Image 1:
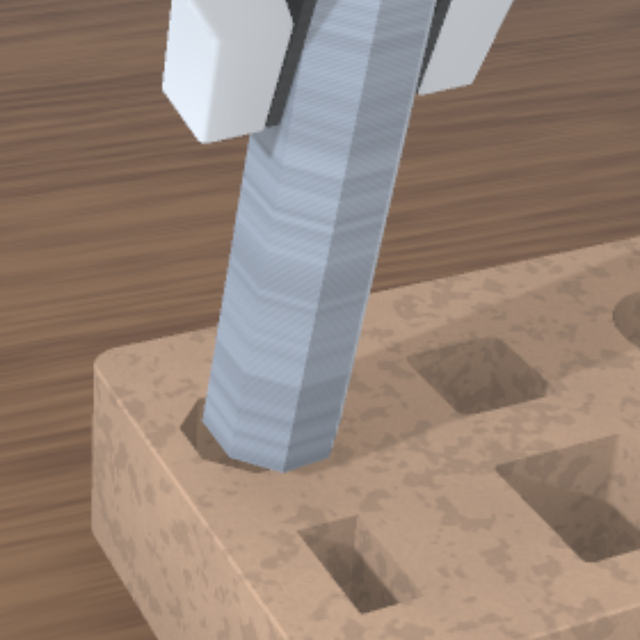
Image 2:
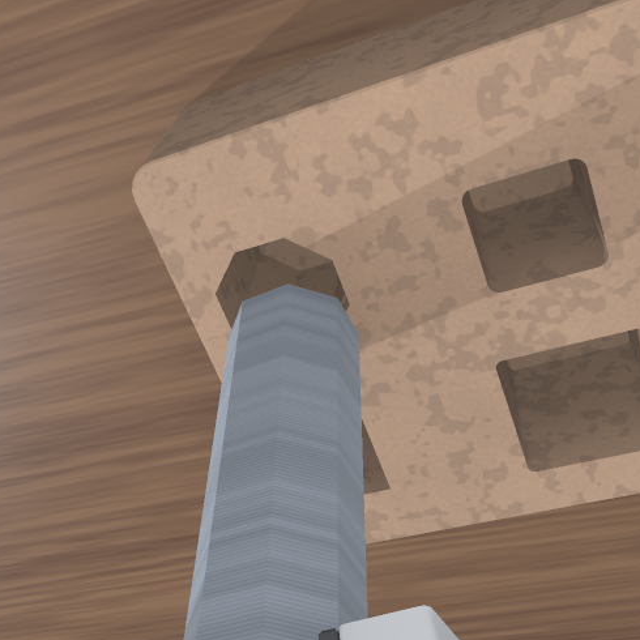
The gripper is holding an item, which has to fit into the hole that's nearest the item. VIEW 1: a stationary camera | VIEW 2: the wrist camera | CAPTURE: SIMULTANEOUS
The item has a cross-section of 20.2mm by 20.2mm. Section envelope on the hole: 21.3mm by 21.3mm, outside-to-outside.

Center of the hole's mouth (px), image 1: [251, 428]
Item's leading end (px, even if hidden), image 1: [271, 423]
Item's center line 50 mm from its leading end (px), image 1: [322, 164]
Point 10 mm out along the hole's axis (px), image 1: [255, 376]
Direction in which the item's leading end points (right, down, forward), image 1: [-0.10, 0.81, 0.57]
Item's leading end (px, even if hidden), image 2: [293, 334]
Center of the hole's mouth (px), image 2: [281, 299]
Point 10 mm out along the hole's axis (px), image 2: [274, 329]
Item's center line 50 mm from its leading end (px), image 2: [277, 597]
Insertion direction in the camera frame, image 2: [0.14, -0.47, 0.87]
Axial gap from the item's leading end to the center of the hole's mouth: 4.2 mm
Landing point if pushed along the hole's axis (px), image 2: [295, 321]
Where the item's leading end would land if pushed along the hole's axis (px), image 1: [269, 445]
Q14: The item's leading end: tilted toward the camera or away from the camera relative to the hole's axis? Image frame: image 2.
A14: Toward
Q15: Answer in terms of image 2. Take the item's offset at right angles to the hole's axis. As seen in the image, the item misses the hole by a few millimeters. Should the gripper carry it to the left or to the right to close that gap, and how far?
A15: To the left, 3.2 mm
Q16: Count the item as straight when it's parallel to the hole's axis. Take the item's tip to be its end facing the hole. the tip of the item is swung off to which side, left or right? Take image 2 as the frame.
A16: left
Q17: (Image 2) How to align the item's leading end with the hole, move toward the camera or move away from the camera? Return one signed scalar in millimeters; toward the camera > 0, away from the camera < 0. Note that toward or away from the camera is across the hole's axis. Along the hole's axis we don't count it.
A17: 3.7
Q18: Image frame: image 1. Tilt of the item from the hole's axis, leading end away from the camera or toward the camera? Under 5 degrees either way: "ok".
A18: Away
